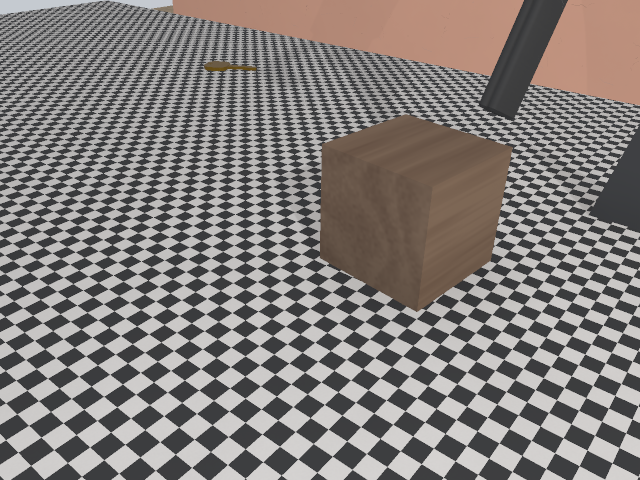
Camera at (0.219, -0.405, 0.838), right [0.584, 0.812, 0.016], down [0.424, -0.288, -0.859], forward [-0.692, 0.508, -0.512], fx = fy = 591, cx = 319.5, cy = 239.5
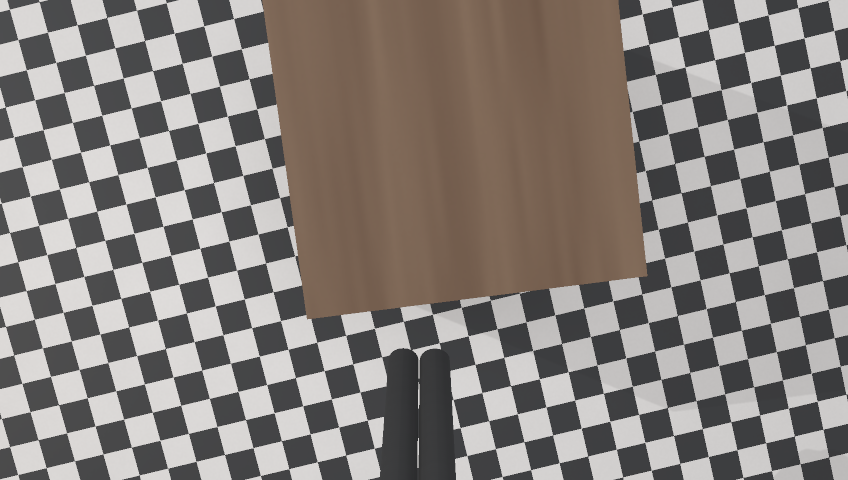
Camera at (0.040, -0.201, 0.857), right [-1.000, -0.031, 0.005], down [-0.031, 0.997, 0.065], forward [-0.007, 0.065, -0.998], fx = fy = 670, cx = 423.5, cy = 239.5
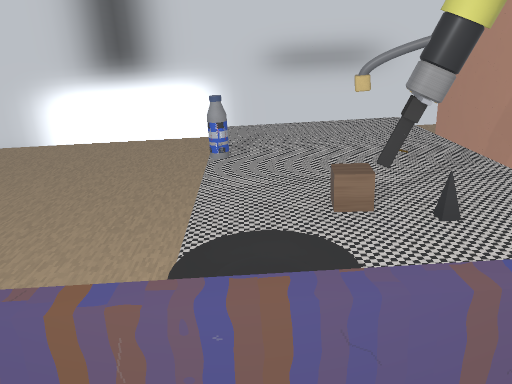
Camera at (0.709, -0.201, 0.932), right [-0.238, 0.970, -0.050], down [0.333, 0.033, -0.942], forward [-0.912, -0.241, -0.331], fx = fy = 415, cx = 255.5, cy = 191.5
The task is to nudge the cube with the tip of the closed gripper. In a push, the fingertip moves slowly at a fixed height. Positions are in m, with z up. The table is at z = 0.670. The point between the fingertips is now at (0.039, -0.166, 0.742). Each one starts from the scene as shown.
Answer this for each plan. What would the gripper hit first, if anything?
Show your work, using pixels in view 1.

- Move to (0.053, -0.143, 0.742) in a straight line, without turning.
Path of the gripper's tip: (495, 113) to (547, 112)
Height above the table: 0.072 m to 0.072 m
Nothing is in the way.
Answer: Nothing

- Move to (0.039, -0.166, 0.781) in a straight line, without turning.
Path of the gripper's tip: (495, 113) to (509, 32)
Height above the table: 0.072 m to 0.111 m
Nothing is in the way.
Answer: Nothing
